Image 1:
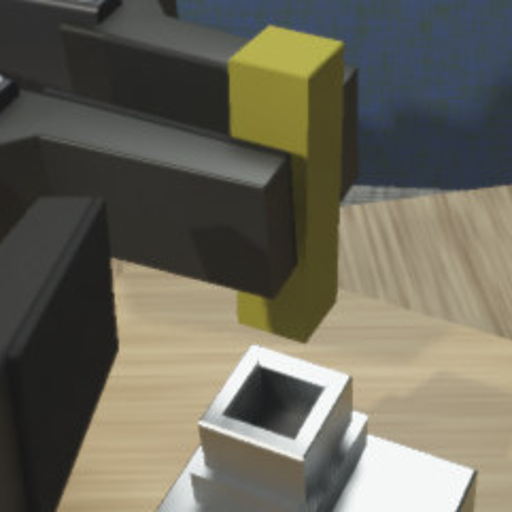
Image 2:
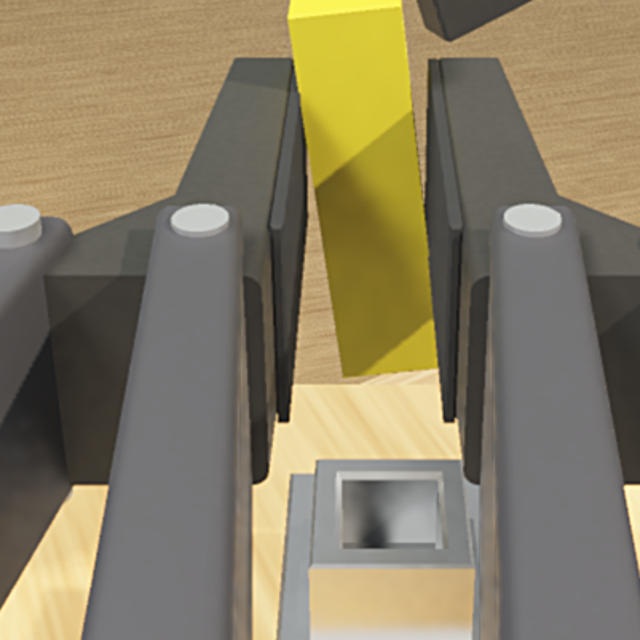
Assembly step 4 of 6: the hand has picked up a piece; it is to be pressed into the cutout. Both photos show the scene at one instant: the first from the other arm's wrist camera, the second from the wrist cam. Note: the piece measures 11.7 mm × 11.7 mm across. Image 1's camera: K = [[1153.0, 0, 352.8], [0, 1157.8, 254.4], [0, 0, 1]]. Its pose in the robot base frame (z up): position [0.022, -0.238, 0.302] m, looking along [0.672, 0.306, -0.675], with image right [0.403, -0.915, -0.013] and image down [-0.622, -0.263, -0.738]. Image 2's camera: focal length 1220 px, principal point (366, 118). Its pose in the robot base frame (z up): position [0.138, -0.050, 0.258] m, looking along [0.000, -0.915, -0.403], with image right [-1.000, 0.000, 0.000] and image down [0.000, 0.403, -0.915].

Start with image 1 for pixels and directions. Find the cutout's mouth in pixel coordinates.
(276, 398)

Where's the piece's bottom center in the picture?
(288, 313)

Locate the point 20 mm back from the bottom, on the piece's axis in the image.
(287, 207)

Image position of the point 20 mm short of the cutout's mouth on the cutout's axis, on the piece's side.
(268, 316)

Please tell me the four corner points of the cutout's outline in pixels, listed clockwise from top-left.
(260, 362), (324, 383), (293, 436), (226, 413)

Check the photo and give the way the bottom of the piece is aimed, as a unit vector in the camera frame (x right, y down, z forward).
[-0.03, 0.81, 0.59]

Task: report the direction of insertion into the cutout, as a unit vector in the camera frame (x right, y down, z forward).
[0.01, 0.74, 0.67]

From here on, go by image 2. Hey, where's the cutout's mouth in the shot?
(390, 508)

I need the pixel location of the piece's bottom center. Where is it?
(391, 346)

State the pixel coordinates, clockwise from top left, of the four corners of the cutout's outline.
(341, 475), (437, 475), (443, 544), (339, 544)

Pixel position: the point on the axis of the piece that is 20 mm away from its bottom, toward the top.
(372, 202)

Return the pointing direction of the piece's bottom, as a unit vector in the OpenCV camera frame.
[0.12, 0.91, 0.40]

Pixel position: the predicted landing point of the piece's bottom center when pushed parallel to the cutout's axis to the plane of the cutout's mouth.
(389, 489)

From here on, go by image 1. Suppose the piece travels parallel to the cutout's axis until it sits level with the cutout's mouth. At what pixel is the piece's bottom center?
(294, 404)

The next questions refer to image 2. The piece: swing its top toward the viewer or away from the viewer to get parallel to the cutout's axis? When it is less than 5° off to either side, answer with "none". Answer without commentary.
none

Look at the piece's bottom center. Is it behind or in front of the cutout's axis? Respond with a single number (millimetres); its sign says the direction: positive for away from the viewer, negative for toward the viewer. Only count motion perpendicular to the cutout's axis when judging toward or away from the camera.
3.6

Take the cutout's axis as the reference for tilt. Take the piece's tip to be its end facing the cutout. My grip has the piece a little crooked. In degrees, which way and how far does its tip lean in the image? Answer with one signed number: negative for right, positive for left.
-7°

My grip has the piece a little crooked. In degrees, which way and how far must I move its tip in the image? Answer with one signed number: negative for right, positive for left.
7°
